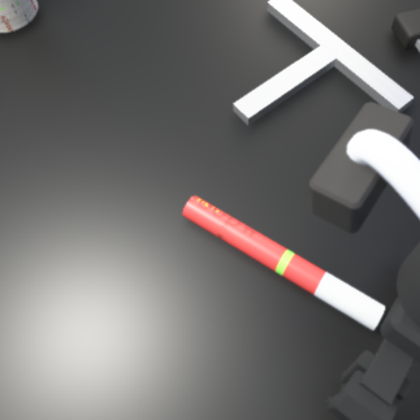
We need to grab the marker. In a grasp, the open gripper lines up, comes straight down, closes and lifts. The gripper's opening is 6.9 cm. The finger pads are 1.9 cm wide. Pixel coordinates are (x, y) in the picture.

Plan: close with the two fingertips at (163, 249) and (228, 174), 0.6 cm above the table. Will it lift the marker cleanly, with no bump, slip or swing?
Yes
